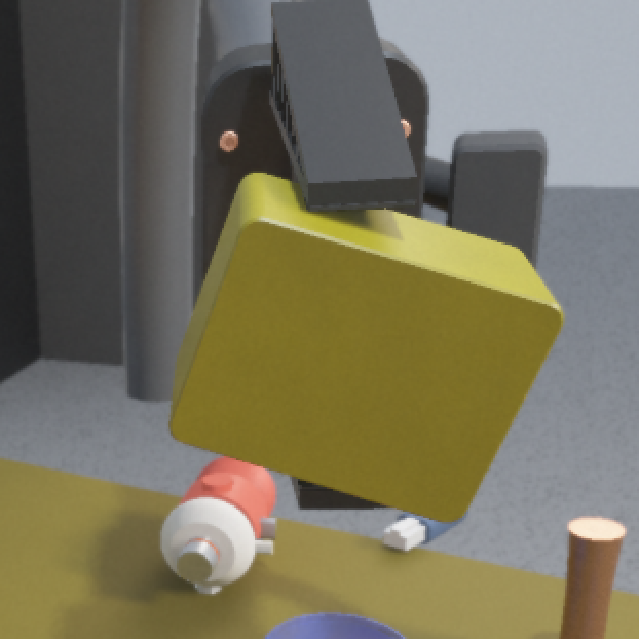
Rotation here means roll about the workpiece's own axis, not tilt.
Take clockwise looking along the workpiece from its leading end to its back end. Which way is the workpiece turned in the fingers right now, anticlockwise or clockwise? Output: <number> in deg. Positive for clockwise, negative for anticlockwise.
20
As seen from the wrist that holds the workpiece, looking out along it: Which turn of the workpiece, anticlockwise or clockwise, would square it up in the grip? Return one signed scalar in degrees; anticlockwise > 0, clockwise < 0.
-20
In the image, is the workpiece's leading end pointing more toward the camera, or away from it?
toward
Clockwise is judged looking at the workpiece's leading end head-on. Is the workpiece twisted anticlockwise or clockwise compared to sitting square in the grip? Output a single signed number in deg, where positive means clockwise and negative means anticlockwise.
20
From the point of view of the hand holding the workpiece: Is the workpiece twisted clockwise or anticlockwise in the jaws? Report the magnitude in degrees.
anticlockwise, 20 degrees
